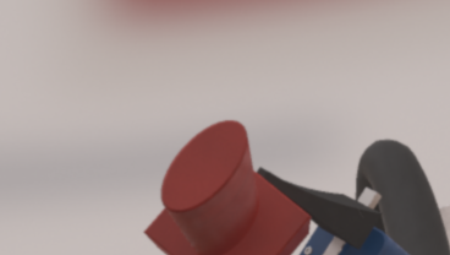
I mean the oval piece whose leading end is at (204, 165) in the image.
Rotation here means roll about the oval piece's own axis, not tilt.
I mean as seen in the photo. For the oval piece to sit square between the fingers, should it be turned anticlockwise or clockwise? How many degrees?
Anticlockwise, 6.7°

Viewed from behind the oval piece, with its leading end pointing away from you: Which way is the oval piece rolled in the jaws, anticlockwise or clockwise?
Anticlockwise

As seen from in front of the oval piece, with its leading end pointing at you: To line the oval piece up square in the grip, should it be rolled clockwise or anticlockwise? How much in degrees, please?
Anticlockwise, 6.7°
